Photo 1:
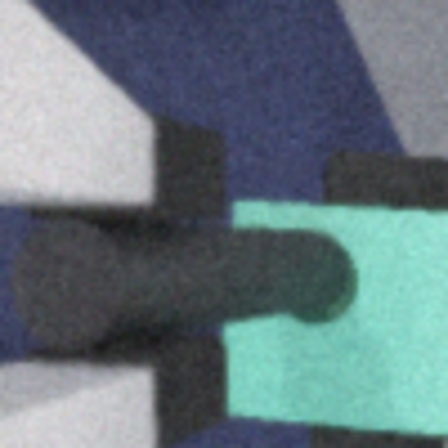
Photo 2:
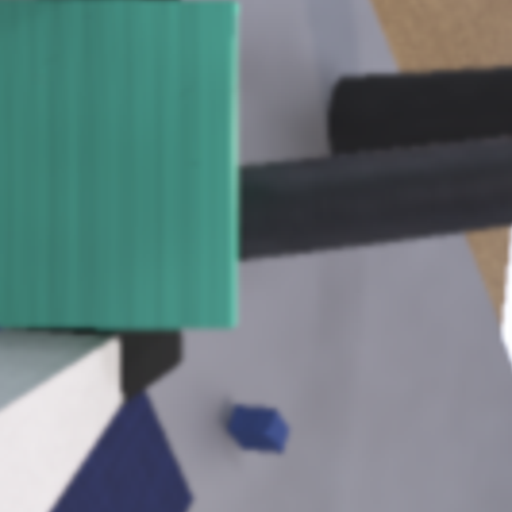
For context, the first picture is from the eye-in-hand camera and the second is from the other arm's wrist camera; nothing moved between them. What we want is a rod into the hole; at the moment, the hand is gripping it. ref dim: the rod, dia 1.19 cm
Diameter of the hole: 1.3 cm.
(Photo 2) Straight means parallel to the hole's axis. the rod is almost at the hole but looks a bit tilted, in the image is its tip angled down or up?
its tip is angled down.
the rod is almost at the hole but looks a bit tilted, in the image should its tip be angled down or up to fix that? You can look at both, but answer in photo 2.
its tip should be angled up.
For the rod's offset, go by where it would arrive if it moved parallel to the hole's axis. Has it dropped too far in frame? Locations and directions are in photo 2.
Yes
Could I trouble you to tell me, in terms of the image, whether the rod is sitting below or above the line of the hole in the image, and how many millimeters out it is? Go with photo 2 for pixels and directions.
Below, 2 mm
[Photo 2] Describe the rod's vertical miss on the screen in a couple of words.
Too far down
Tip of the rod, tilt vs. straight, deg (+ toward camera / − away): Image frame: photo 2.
4°
